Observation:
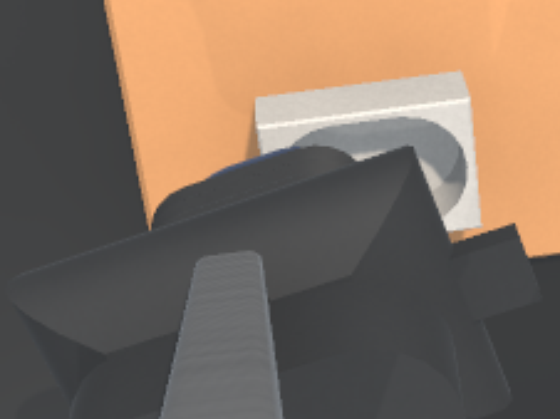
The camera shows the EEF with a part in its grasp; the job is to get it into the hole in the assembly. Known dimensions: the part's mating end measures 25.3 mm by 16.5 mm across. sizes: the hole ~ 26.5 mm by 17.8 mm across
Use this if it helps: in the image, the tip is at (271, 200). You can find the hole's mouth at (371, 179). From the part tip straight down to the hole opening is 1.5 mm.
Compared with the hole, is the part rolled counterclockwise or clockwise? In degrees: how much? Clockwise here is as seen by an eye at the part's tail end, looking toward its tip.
Counterclockwise, 14 degrees
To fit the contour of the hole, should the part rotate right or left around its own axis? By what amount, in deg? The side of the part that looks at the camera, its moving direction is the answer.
Right, 14 degrees
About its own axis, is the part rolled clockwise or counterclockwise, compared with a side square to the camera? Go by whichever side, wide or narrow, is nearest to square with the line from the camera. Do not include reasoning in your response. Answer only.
Counterclockwise
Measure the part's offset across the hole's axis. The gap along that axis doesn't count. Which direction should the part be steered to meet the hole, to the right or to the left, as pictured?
It should be steered to the right.
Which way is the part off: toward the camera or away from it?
Away from the camera, 0.8 mm.
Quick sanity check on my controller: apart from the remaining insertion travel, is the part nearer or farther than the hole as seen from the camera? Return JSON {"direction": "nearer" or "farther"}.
{"direction": "farther"}
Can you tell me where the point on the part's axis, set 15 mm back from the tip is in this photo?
(268, 260)
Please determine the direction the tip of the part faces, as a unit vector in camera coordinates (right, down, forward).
[0.00, -0.40, 0.92]
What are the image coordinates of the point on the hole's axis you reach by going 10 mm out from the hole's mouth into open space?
(377, 216)
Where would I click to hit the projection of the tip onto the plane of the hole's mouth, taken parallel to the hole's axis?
(271, 194)
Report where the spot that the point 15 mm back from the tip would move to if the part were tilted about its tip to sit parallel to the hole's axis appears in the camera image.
(273, 259)
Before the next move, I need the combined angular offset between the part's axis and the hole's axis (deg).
3 degrees
